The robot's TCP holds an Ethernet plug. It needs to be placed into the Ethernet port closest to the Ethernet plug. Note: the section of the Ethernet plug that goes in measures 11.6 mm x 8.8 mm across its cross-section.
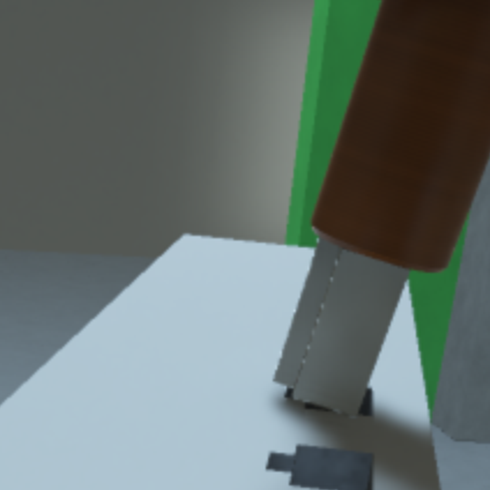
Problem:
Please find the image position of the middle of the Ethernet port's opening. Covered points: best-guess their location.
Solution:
[339, 397]
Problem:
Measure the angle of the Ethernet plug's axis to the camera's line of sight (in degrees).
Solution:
75°
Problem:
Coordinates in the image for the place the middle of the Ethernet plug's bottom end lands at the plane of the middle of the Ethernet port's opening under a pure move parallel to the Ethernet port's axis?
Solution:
[324, 400]
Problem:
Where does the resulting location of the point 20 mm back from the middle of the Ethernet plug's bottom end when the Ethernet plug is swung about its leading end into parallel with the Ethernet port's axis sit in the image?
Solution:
[355, 184]
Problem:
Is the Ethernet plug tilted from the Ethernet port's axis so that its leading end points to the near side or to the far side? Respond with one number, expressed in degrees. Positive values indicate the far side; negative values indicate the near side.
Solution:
+1
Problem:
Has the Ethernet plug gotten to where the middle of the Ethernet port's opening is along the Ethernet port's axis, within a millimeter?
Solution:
yes
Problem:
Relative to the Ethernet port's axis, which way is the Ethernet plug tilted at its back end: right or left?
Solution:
right
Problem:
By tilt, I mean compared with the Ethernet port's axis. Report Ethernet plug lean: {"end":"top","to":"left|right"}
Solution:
{"end":"top","to":"right"}
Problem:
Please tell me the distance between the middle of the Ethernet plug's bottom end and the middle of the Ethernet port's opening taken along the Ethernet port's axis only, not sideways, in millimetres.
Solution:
0.9 mm
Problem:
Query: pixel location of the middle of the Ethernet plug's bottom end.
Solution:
[325, 392]
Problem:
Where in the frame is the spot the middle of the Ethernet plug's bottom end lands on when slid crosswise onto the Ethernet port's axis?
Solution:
[340, 389]
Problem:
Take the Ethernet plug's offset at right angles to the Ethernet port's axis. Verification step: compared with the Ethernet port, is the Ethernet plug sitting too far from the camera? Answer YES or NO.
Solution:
NO
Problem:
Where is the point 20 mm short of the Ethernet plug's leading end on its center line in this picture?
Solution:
[395, 193]
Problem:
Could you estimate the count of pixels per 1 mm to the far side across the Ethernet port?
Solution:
2.4
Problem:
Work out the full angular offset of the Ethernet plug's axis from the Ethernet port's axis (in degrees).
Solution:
11°
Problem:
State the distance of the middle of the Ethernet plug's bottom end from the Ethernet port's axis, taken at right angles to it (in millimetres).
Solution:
2.6 mm
